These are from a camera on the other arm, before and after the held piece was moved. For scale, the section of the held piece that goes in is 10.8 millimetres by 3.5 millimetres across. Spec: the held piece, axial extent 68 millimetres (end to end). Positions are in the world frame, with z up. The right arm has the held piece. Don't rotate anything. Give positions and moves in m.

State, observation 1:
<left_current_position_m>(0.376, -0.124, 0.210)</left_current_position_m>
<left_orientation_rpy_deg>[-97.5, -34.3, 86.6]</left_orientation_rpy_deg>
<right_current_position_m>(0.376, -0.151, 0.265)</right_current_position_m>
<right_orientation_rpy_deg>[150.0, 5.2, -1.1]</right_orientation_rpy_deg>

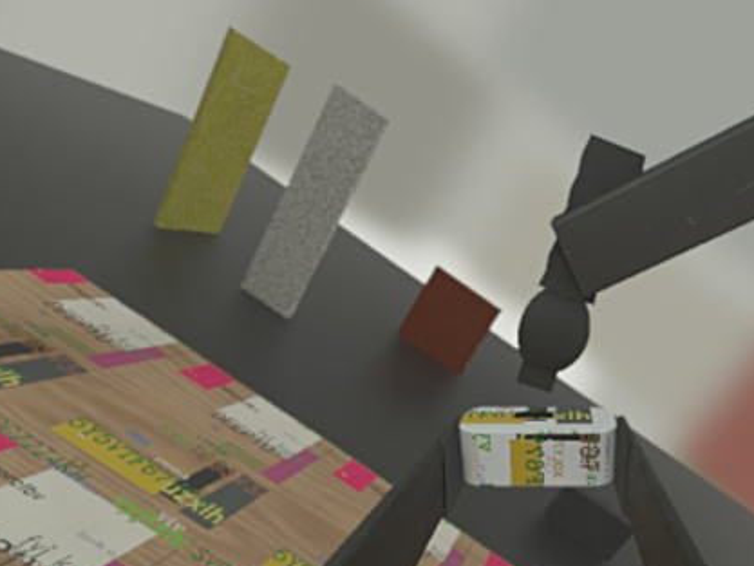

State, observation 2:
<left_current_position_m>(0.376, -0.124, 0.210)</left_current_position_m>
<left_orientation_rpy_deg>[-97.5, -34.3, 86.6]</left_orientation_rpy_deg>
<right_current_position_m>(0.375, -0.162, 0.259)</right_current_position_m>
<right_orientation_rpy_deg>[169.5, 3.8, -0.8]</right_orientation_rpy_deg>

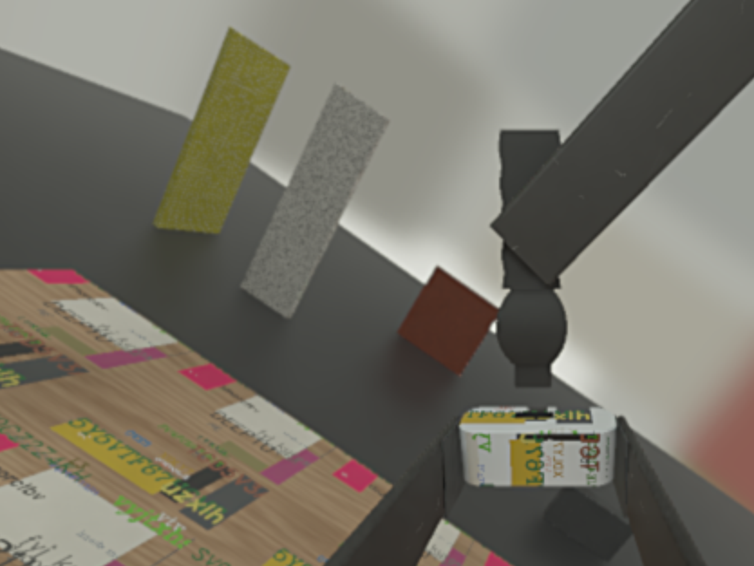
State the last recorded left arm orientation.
[-97.5, -34.3, 86.6]
